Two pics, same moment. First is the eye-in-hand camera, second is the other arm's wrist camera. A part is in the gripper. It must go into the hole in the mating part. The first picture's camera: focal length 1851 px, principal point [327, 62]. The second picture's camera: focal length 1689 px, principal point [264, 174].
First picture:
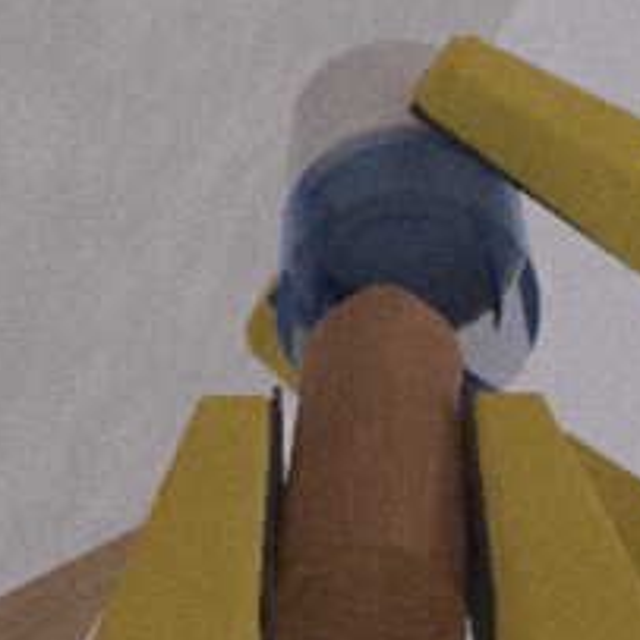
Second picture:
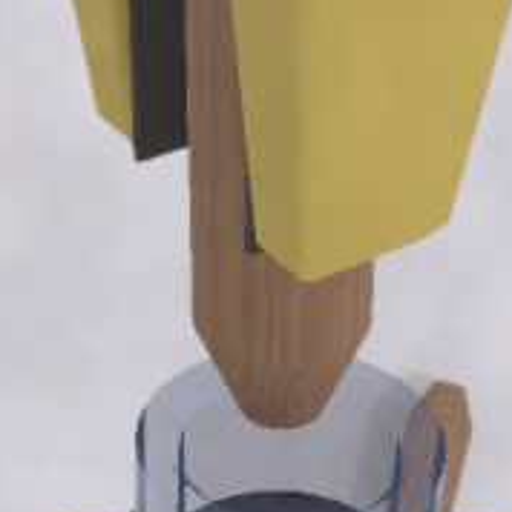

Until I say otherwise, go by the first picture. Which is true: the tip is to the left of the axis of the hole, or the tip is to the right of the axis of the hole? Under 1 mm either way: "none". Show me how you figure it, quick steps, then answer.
Tip at [385, 317], hole at [408, 312]
Gap along the axis ≈ 2.0 mm
Pushed straight in, it lands at [385, 308]
Its miss has a component of 22.3 px left
Scale that way ≈ 9.89 px/mm
Offset = 22.3 / 9.89 = 2.3 mm
Answer: left

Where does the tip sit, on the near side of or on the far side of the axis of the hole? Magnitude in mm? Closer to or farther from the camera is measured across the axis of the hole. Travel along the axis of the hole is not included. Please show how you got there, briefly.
The first picture: tip at [385, 317], hole at [408, 312]
The second picture: tip at [281, 403], hole at [291, 437]
Let g be the gap along the axis, d the offset away from the first picture's camera, and s the offset to the right in the first picture
s ≈ -2.3 mm
In the first picture it looks 0.4 mm out along the axis: 0.47 g + 0.88 d + 0.01 s = 0.4
In the second picture it looks 2.9 mm out along the axis: 0.78 g - 0.4 d - 0.48 s = 2.9
Solving: g = 2.0 mm, d = -0.6 mm
Answer: near side, 0.6 mm

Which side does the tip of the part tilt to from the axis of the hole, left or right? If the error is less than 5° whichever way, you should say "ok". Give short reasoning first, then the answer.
Tip at [385, 317]
30 mm back along its center line: [375, 487]
If it were straight, that would be at [393, 485]
The difference has a component of 18.0 px left
At about 11.78 px/mm, that's 18.0 / 11.78 = 1.5 mm
Its rear end leans asin(1.5 / 30) = 3° that way, so its tip points right
Answer: ok
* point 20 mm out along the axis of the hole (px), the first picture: [415, 415]
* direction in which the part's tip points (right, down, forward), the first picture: [0.06, -0.36, 0.93]
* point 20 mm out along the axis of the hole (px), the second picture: [302, 244]
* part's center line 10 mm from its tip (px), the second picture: [282, 307]
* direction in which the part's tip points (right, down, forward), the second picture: [0.00, 0.88, 0.47]
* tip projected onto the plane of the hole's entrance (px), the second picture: [280, 422]
